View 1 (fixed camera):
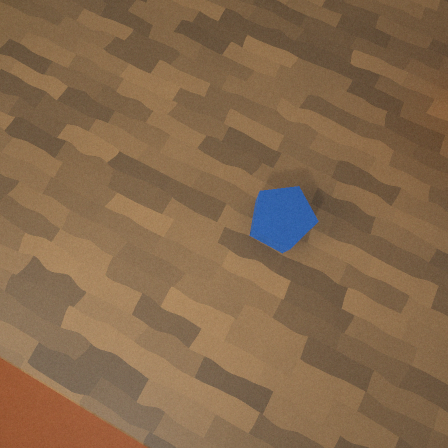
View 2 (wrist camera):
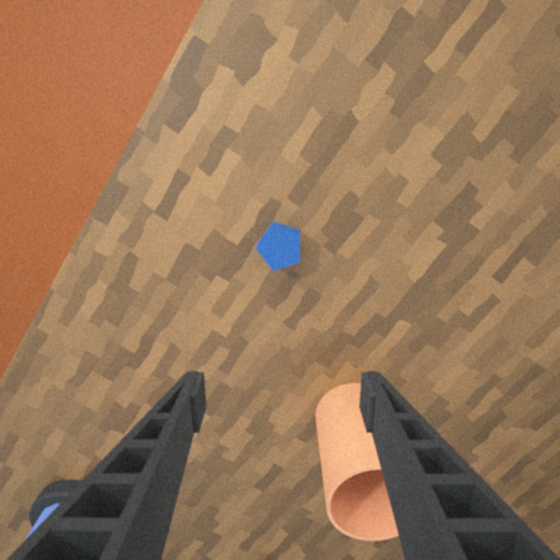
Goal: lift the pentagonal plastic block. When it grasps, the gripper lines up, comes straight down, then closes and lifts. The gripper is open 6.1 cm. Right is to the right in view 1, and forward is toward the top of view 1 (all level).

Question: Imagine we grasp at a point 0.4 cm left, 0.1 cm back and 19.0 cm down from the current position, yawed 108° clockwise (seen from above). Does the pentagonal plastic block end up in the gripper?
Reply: No.
